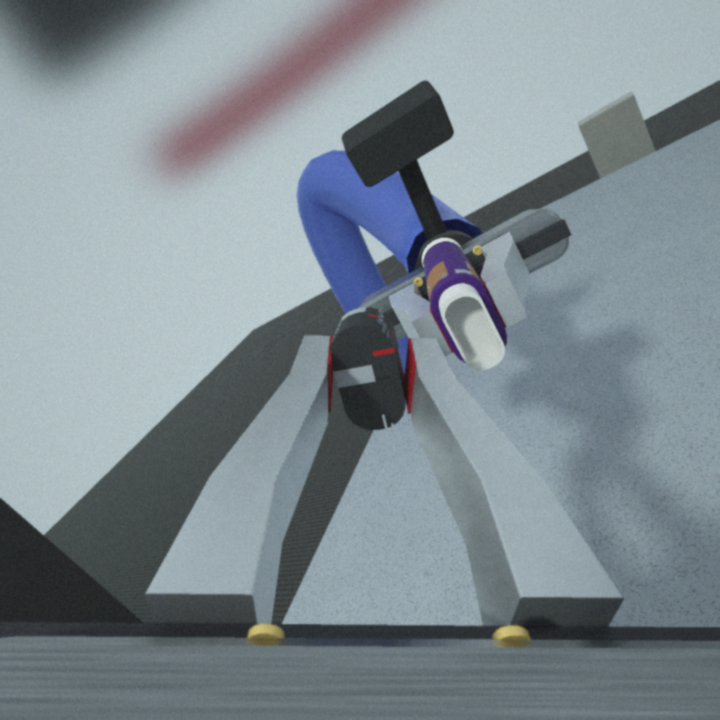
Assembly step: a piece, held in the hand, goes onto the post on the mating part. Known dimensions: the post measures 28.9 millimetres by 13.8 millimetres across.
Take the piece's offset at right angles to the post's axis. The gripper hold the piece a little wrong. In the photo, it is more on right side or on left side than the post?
Left side
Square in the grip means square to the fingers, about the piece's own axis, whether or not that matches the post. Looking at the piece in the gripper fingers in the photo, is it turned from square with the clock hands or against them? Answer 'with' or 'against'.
against
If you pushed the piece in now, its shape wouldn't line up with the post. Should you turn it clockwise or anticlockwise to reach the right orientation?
Turn it anticlockwise.
